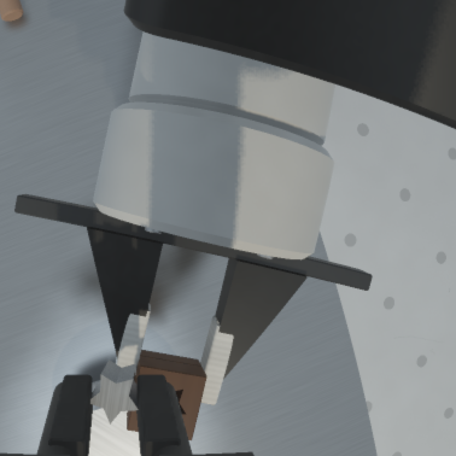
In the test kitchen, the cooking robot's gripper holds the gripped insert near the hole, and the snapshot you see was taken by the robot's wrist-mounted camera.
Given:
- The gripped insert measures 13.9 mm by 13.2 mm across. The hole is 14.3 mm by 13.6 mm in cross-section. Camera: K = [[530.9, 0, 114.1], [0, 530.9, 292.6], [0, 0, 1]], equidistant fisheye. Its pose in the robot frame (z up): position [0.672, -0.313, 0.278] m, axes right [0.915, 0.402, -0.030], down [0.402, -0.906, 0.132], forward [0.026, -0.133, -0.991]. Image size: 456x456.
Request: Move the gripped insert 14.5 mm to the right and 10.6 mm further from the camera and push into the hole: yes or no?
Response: No. Swing the gripped insert's rear end 7 degrees further from the camera, pivoting on its tip. Turn it 3 degrees clockwise, as seen from its rear end. Then make that move, and push it straight in.

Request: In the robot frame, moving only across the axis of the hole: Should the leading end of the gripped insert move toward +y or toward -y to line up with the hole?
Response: -y

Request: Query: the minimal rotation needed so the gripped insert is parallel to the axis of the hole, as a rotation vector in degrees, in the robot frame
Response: [5, 5, 0]

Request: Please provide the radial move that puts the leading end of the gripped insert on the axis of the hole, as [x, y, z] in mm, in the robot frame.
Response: [17.8, -2.3, 0.0]

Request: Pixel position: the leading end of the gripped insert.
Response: (119, 379)

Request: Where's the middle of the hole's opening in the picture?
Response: (166, 404)

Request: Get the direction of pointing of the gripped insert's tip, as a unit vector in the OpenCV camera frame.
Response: [0.06, -0.01, 1.00]

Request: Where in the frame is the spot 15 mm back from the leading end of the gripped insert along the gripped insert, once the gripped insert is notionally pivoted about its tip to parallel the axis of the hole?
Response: (118, 394)

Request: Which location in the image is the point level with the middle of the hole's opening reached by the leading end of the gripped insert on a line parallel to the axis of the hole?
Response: (119, 377)
